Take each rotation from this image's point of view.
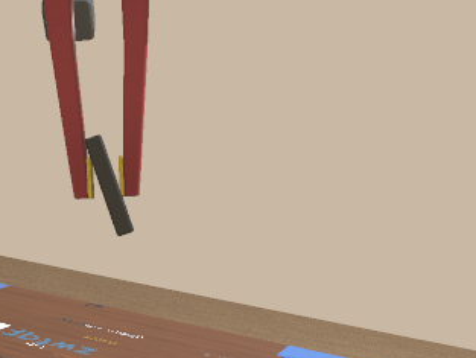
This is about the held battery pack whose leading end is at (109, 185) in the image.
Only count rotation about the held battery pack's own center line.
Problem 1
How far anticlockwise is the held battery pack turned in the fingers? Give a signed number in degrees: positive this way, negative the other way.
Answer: +16
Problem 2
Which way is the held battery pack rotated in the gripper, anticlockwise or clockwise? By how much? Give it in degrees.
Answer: 16 degrees anticlockwise
